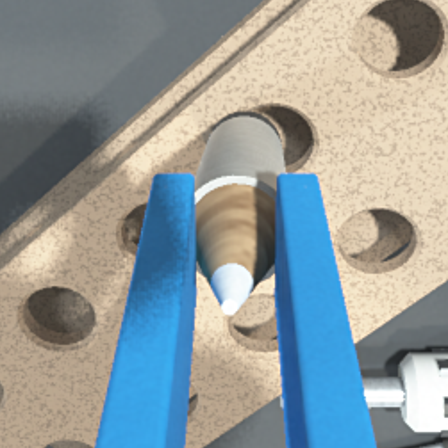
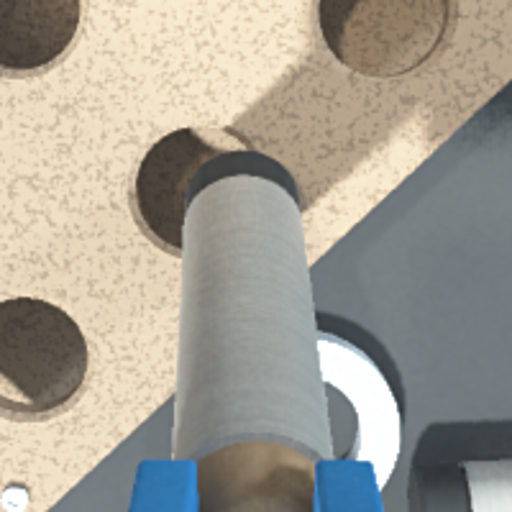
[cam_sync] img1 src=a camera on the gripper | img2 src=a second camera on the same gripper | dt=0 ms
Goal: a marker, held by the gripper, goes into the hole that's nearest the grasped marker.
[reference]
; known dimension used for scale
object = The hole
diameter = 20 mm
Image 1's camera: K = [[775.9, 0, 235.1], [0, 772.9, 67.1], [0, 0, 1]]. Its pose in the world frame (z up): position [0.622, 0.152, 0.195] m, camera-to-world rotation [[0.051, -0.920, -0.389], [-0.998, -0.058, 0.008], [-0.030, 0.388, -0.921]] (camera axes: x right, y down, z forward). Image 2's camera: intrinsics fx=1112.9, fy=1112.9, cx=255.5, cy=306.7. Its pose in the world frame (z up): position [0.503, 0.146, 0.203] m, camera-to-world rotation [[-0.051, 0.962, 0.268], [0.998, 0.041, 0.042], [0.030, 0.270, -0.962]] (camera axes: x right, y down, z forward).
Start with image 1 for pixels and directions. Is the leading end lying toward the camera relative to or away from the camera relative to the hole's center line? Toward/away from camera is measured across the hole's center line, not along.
toward
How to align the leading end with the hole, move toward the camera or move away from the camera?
away
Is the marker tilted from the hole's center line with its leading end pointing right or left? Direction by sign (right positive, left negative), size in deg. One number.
0
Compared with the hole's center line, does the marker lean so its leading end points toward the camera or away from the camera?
away
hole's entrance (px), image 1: [272, 145]
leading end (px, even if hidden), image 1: [244, 146]
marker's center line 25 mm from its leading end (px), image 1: [242, 170]
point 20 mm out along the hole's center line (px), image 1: [274, 189]
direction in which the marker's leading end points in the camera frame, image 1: [0.03, -0.09, 1.00]
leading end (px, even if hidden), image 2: [241, 199]
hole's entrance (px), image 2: [198, 191]
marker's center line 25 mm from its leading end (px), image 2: [245, 284]
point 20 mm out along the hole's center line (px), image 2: [195, 215]
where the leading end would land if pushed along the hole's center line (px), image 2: [241, 196]
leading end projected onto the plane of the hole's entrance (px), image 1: [244, 141]
